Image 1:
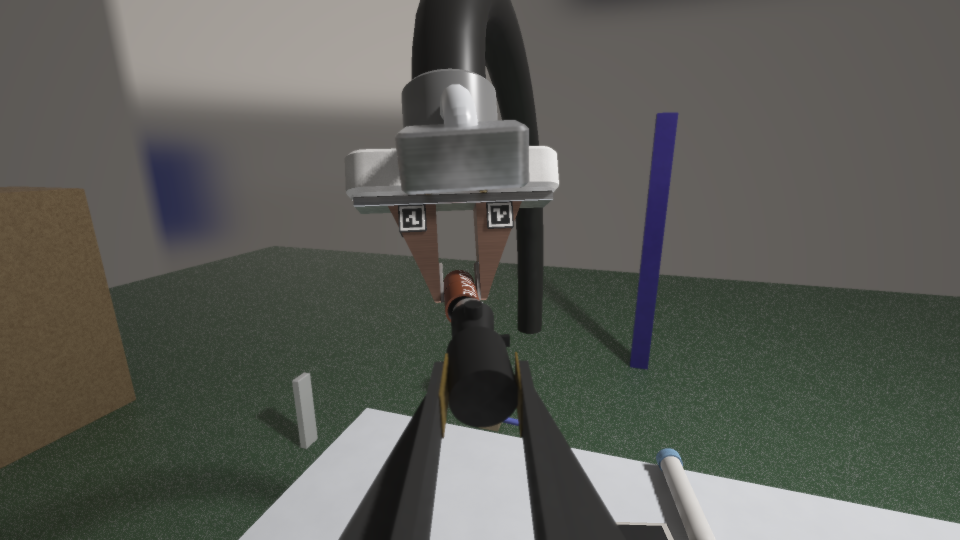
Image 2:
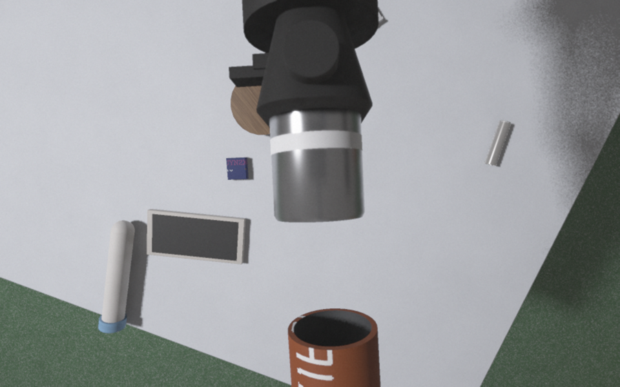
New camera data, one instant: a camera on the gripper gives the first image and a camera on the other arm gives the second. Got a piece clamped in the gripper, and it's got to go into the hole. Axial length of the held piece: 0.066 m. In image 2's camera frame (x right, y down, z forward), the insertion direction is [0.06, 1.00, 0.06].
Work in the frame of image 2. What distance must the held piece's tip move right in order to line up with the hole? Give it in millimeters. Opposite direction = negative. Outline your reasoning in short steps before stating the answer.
Leading end at (319, 217), hole at (332, 326)
Gap along the axis ≈ 27.7 mm
Pushed straight in, it lands at (327, 353)
Its miss has a component of 5.9 px left
Scale that way ≈ 4.56 px/mm
Offset = 5.9 / 4.56 = 1.3 mm
So: 1.3

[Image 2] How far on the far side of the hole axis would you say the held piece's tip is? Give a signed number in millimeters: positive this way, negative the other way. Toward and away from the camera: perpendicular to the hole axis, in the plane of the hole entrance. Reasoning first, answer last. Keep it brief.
Image 2: leading end at (319, 217), hole at (332, 326)
Image 1: leading end at (469, 312), hole at (463, 310)
Let g be the gap along the axis, d the offset away from image 2's camera, and s the offset to the right in image 2
s ≈ -1.3 mm
In image 2 it looks 19.9 mm out along the axis: 0.9 g + 0.43 d = 19.9
In image 1 it looks 1.8 mm out along the axis: 0.44 g + 0.89 d - 0.12 s = 1.8
Solving: g = 27.8 mm, d = -11.9 mm
So: -11.9

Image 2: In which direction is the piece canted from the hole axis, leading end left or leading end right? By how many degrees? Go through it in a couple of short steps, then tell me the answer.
Leading end at (319, 217)
30 mm back along its center line: (312, 64)
If it were straight, that would be at (310, 62)
The difference has a component of 2.2 px right
At about 5.19 px/mm, that's 2.2 / 5.19 = 0.4 mm
Its rear end leans asin(0.4 / 30) = 1° that way, so its leading end points left
So: left, 1°

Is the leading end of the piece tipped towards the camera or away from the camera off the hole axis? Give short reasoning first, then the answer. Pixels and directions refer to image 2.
Leading end at (319, 217)
30 mm back along its center line: (312, 64)
If it were straight, that would be at (310, 62)
The difference has a component of 2.0 px away from the camera
At about 1.77 px/mm, that's 2.0 / 1.77 = 1.1 mm
Its rear end leans asin(1.1 / 30) = 2° that way, so its leading end points towards the camera
So: towards

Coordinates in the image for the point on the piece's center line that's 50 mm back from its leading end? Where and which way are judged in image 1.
(479, 372)

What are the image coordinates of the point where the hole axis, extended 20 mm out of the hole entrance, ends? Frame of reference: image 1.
(466, 326)

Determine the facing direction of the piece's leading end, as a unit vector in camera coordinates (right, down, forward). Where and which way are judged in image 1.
[-0.11, -0.38, 0.92]

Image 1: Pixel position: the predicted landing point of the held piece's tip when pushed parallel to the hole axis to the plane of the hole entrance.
(464, 291)
